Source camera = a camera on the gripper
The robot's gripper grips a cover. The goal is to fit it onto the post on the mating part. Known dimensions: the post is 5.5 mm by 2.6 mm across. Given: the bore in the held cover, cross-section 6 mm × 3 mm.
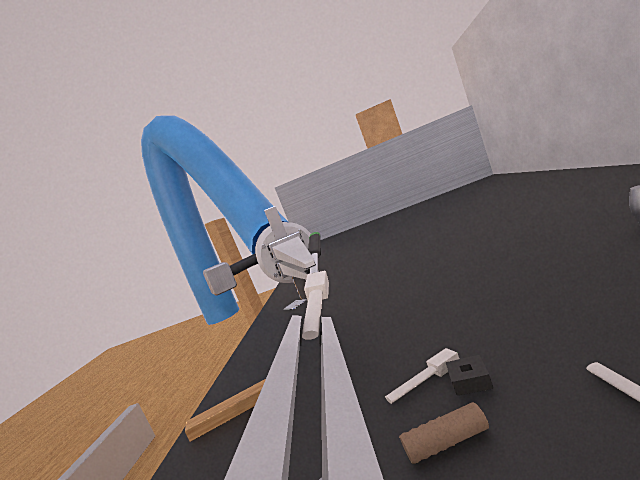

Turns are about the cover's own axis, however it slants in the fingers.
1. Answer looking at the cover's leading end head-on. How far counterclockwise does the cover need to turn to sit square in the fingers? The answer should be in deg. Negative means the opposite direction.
16.6

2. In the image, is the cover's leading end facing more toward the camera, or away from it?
Away

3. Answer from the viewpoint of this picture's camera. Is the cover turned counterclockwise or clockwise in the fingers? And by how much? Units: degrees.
16.6° counterclockwise
